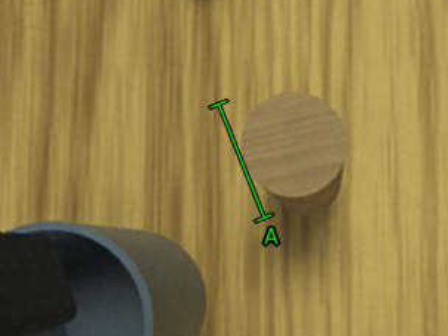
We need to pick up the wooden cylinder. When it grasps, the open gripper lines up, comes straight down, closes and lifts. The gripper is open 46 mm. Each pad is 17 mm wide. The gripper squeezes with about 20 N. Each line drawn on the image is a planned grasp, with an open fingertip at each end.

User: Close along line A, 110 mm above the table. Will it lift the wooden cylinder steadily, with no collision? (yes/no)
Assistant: no
